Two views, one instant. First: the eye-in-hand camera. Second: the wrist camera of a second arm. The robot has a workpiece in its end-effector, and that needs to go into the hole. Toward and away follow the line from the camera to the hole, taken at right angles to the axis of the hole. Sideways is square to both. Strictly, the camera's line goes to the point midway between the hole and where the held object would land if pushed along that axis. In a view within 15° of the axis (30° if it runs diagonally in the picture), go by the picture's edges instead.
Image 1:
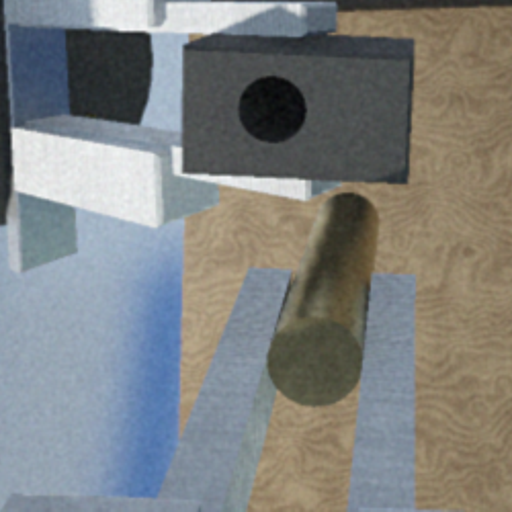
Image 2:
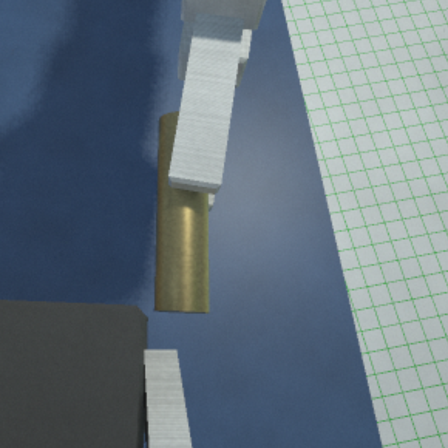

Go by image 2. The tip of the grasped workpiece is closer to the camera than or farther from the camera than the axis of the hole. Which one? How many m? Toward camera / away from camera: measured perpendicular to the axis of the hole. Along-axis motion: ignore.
0.013 m farther
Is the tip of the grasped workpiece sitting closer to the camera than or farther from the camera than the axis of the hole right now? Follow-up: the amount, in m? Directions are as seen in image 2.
0.013 m farther
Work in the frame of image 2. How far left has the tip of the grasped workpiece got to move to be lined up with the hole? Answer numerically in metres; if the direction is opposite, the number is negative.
0.020
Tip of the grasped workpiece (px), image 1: (347, 223)
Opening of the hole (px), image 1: (272, 109)
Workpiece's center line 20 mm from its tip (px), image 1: (335, 275)
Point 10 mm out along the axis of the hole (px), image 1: (260, 123)
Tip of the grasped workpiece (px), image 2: (181, 312)
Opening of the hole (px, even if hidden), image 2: (75, 306)
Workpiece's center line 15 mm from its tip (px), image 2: (182, 239)
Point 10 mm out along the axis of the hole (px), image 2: (79, 251)
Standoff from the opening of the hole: 0.000 m
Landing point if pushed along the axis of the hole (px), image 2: (181, 313)
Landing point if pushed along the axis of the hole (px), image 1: (348, 222)
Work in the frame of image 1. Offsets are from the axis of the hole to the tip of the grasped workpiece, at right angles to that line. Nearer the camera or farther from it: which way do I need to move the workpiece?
Nearer the camera.
